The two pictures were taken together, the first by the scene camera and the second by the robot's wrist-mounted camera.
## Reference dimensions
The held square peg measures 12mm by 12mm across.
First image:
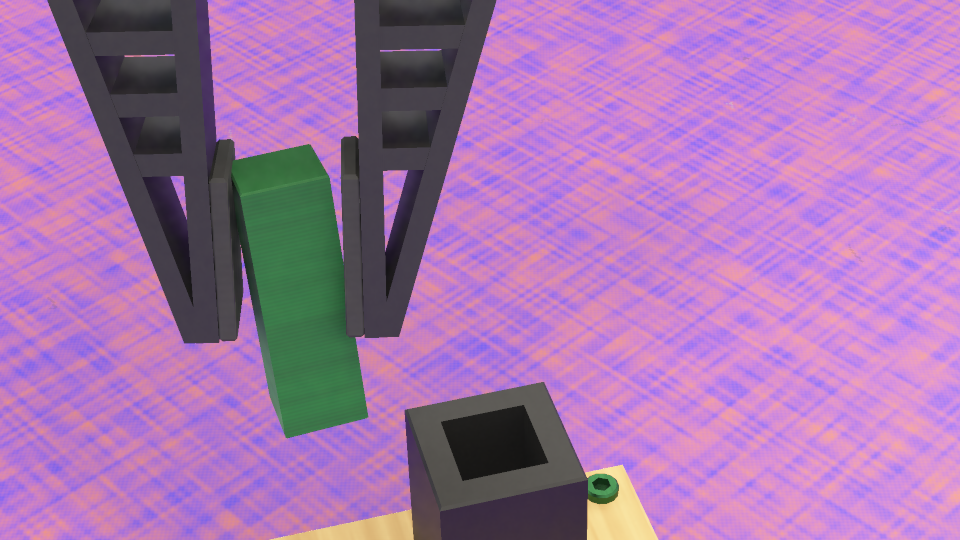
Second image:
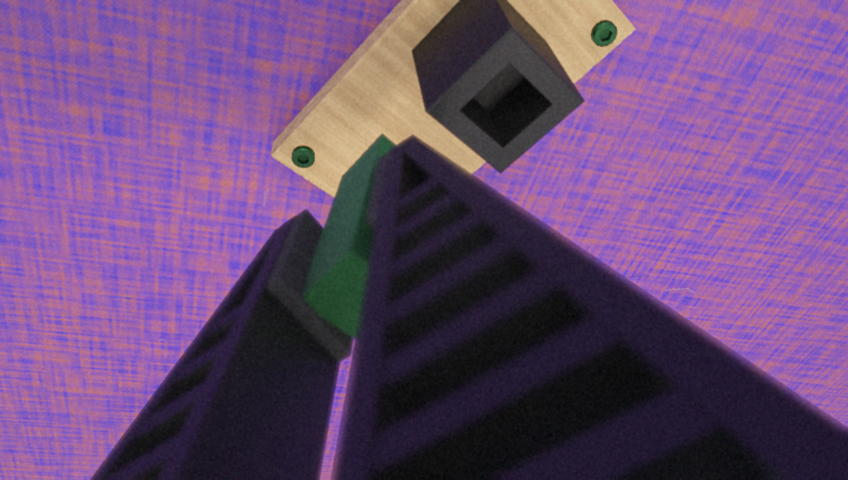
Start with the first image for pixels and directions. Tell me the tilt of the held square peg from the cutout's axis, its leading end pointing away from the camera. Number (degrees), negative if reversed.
-11

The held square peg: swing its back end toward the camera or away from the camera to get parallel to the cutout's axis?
toward

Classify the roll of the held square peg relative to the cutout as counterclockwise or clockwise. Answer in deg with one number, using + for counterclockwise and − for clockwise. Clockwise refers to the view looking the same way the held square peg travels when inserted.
2

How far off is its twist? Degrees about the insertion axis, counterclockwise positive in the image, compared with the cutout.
+2

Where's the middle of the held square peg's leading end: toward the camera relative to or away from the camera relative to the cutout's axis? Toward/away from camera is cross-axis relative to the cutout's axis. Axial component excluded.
away

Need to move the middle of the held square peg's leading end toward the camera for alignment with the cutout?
yes

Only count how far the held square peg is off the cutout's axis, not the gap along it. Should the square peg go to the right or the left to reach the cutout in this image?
The right

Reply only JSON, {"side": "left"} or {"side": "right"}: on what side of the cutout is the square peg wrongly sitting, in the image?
{"side": "left"}

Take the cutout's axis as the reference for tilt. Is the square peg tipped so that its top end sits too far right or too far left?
left

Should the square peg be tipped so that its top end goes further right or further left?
right

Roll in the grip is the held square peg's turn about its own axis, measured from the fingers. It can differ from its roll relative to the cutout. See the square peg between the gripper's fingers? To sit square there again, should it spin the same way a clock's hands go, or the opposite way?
It should spin the same way as a clock's hands, by 13°.

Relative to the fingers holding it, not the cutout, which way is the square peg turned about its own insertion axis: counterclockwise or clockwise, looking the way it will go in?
Counterclockwise
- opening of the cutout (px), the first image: (493, 442)
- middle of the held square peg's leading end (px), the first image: (318, 408)
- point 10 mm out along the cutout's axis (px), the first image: (492, 390)
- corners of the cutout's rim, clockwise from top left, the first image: (440, 421), (523, 404), (548, 462), (462, 481)
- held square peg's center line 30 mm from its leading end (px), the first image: (285, 222)
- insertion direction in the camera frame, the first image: [0.03, 0.78, 0.62]
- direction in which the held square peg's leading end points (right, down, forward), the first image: [0.11, 0.88, 0.46]
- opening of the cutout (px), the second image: (506, 107)
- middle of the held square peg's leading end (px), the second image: (386, 174)
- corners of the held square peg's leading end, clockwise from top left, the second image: (382, 132), (431, 172), (390, 212), (342, 175)
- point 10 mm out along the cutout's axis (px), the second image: (518, 134)
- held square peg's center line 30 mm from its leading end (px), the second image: (365, 267)
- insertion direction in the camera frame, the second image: [-0.11, -0.64, 0.76]
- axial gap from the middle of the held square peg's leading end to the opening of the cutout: 4.5 mm
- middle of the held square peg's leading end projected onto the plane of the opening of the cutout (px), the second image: (385, 161)
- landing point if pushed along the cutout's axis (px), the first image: (321, 431)

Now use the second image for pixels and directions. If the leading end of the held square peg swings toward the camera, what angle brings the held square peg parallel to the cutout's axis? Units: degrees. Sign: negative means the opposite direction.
9

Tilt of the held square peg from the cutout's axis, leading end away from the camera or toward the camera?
away
